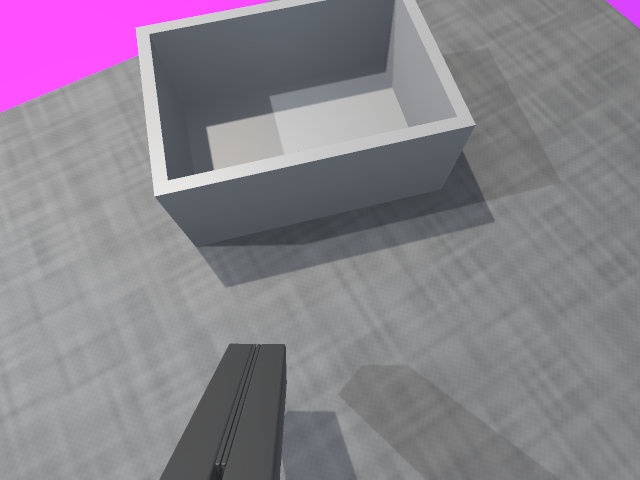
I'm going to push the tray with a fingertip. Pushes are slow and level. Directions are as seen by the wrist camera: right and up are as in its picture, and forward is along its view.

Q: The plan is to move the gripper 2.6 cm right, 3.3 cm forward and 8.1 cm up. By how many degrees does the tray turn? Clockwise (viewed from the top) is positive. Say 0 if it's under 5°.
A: -25

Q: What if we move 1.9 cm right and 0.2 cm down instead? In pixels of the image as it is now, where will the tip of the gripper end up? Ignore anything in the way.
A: (337, 374)
